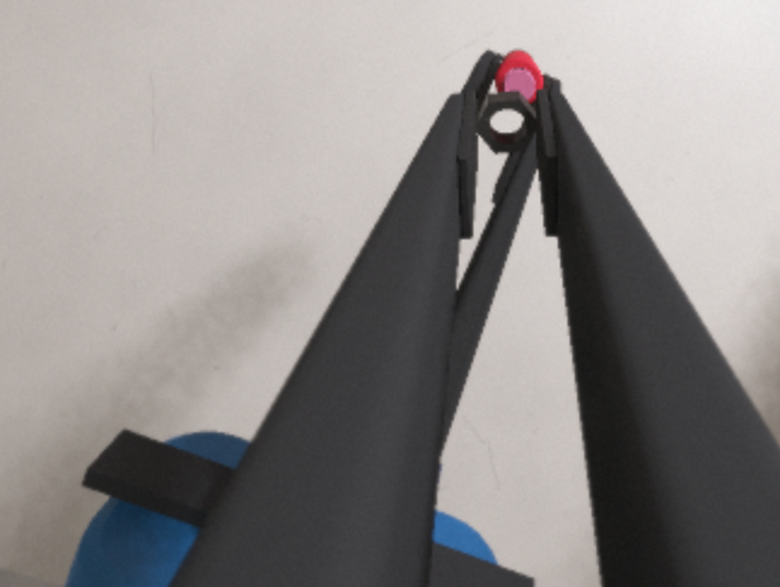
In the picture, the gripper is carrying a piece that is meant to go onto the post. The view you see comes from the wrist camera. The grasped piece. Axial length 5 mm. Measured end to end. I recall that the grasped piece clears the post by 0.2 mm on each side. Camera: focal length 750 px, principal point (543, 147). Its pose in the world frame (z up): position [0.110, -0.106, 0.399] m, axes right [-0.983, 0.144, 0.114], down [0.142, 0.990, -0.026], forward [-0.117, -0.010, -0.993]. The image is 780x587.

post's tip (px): (519, 86)
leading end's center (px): (506, 116)
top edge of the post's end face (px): (519, 70)
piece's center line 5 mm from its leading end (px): (507, 127)
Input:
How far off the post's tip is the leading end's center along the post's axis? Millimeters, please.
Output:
Can't tell exactly from nearly end-on: probably 0 to 13 mm. A look from the side would help.
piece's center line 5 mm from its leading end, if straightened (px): (506, 119)
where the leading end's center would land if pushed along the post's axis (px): (506, 115)
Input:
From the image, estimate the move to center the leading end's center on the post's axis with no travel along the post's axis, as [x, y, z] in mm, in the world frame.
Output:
[-2.9, -4.8, 1.1]
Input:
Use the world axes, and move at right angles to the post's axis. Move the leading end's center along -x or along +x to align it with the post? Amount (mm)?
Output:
-x, 2.9 mm
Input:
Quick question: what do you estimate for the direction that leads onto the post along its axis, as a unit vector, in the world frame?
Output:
[-0.10, -0.16, -0.98]
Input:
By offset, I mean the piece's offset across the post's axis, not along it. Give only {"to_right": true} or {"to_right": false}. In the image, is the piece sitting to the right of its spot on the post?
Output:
{"to_right": false}
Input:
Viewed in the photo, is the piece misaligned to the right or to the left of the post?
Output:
Left
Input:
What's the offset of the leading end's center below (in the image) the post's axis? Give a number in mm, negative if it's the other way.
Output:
5.2
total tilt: 15°
